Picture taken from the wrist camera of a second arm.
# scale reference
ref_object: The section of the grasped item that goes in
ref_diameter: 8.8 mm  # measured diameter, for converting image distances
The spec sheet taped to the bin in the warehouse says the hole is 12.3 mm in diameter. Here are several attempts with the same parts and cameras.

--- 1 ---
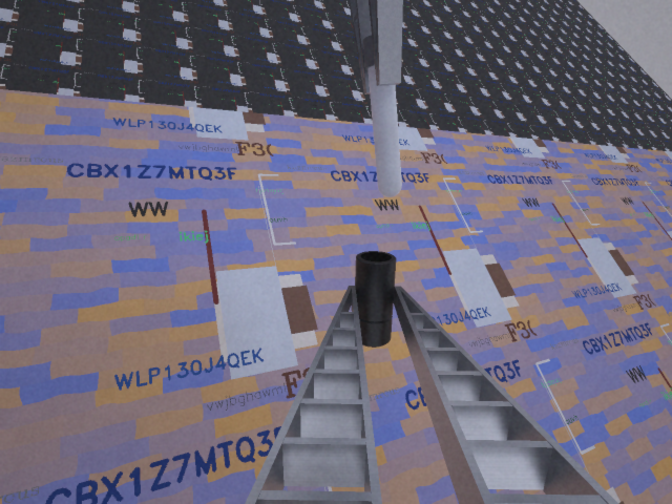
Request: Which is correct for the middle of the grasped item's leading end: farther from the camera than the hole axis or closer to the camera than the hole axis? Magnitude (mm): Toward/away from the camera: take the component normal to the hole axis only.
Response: 2.0 mm closer
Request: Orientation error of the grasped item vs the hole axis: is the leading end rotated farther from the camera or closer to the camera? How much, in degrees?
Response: 3° closer
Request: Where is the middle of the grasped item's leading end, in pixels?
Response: (390, 196)
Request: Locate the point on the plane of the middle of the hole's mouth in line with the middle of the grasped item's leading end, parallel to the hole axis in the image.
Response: (387, 259)

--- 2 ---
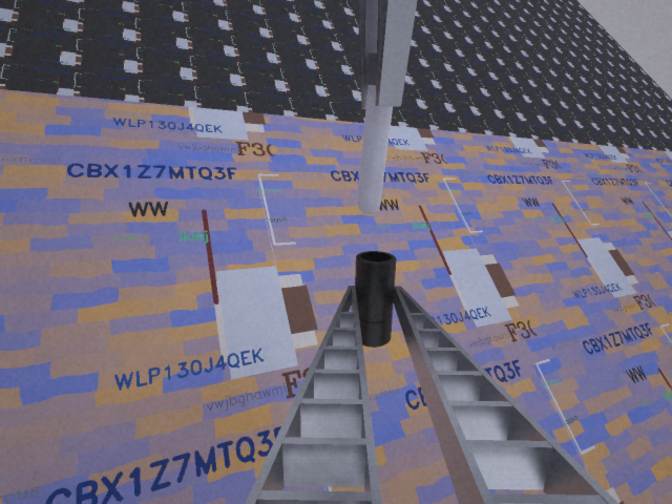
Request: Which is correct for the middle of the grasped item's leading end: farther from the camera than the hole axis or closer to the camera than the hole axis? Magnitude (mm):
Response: 1.8 mm closer
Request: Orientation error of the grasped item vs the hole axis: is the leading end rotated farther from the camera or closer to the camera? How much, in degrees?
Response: 8° farther
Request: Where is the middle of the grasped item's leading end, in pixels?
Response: (367, 213)
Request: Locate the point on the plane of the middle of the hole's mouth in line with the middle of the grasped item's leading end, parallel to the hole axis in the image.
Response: (365, 257)

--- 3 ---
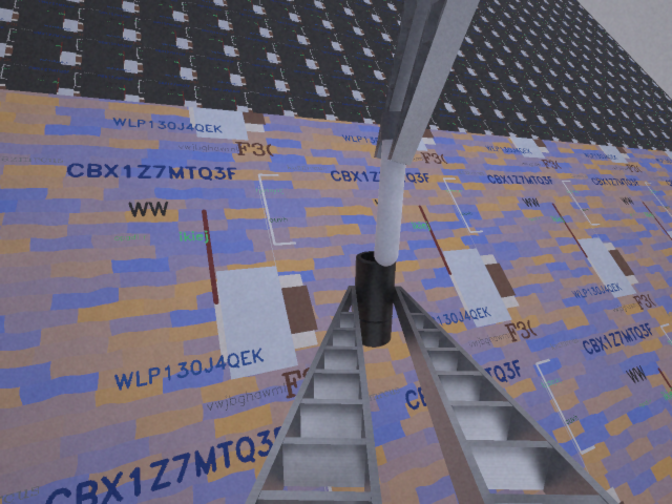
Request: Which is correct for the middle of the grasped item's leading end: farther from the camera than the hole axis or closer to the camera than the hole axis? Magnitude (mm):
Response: 10.7 mm closer
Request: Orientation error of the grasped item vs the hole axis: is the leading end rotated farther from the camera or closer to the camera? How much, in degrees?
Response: 9° closer
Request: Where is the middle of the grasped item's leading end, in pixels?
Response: (385, 265)
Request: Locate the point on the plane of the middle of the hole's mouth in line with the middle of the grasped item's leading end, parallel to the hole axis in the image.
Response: (385, 266)

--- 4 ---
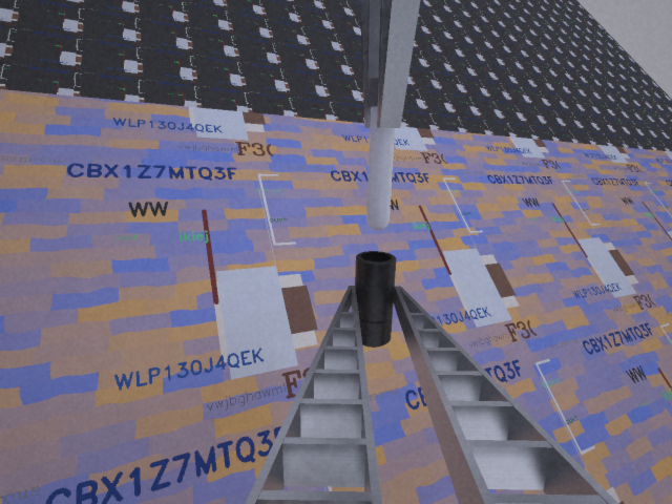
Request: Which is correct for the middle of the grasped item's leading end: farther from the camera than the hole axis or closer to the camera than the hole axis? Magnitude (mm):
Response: 0.0 mm
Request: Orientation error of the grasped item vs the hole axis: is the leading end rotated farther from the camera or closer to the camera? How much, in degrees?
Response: 0°
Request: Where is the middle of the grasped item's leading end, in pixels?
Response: (377, 229)
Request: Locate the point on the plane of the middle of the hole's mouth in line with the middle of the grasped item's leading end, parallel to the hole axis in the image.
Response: (376, 256)

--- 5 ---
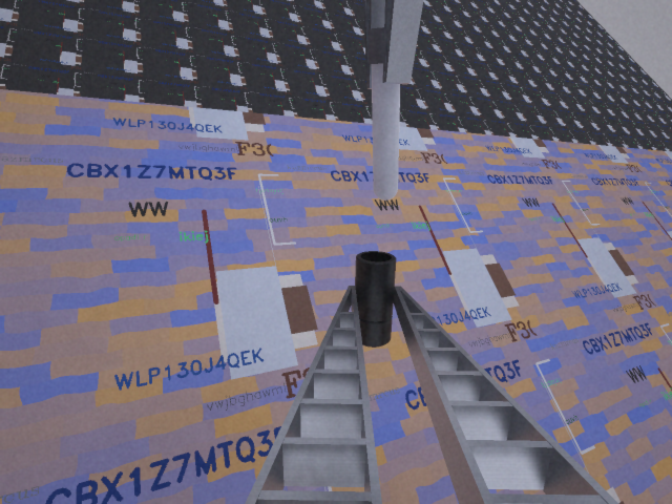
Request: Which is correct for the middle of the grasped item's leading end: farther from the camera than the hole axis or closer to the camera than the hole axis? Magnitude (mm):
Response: 5.1 mm closer
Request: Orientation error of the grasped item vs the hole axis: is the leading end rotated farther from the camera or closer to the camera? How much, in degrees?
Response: 13° farther
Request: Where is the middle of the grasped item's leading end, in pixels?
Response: (385, 199)
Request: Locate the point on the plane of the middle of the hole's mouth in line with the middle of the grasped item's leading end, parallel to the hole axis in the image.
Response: (382, 261)
